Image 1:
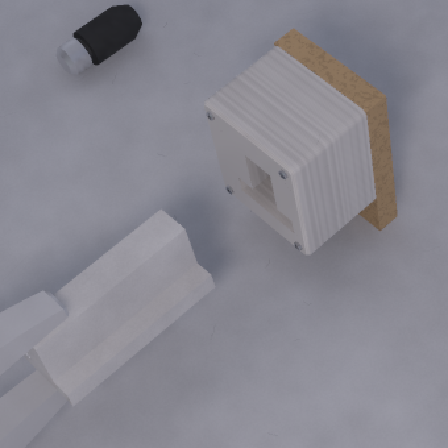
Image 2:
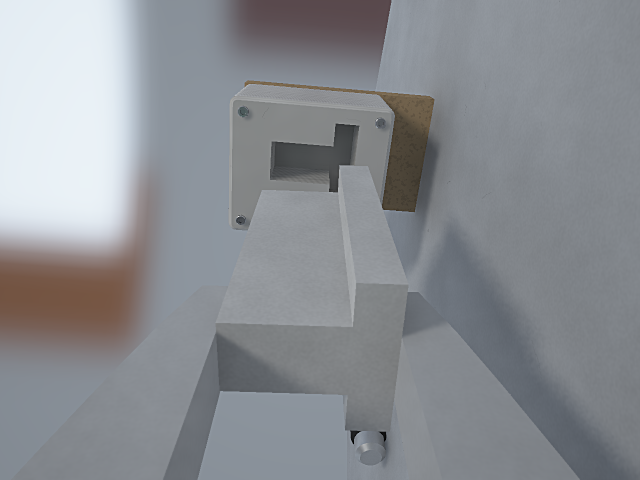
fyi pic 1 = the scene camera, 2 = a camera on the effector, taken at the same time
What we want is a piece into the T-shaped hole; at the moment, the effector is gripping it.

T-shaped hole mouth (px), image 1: (262, 188)
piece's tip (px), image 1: (181, 242)
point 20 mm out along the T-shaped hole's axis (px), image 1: (227, 217)
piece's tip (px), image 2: (313, 214)
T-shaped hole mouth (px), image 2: (312, 164)
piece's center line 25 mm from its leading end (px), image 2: (312, 245)
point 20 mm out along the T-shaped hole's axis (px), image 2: (311, 178)
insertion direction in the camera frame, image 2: [0.00, -0.40, 0.92]
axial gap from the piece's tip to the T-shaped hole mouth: 41 mm
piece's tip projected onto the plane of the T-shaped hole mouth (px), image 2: (314, 177)
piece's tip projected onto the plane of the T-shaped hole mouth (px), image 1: (254, 183)
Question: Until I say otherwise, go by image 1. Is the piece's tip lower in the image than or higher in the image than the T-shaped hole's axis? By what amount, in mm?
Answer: higher, 4 mm
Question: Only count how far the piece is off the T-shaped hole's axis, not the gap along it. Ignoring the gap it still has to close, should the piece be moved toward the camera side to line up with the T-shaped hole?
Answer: Yes
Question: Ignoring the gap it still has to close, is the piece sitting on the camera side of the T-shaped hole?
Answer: No
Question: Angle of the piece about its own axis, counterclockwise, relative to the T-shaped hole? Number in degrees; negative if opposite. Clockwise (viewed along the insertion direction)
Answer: 2.7
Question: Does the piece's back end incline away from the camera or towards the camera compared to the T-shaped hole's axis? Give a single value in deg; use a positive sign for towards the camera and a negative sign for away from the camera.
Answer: 0.0
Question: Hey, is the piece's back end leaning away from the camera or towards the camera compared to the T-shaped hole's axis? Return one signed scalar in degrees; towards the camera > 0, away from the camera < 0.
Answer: 0.0
